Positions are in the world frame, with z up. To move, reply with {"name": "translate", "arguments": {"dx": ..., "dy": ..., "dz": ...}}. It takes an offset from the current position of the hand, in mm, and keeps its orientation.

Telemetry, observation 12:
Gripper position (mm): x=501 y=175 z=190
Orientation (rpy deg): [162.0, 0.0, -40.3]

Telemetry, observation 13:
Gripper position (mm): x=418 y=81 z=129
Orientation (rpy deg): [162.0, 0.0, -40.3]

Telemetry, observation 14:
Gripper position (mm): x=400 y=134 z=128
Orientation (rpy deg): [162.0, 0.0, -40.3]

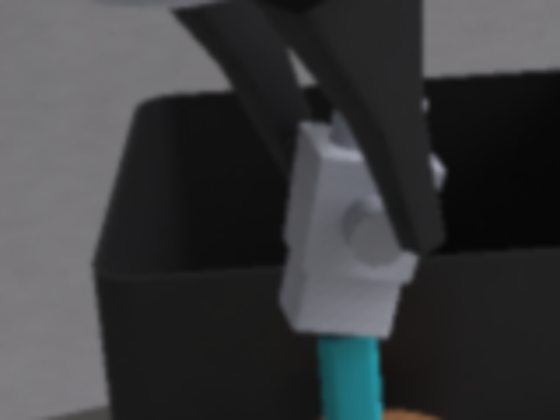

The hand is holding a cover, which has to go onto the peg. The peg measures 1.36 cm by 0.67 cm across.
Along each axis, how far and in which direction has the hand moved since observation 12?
x=-101 y=-41 z=-62
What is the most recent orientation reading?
[162.0, 0.0, -40.3]
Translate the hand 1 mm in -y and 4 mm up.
{"name": "translate", "arguments": {"dx": 0, "dy": -1, "dz": 4}}
